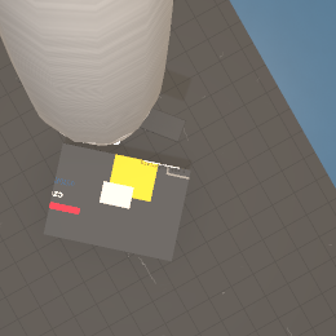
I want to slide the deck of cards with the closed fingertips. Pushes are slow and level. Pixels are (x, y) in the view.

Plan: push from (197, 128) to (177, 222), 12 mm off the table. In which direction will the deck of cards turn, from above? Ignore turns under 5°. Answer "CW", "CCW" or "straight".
CW
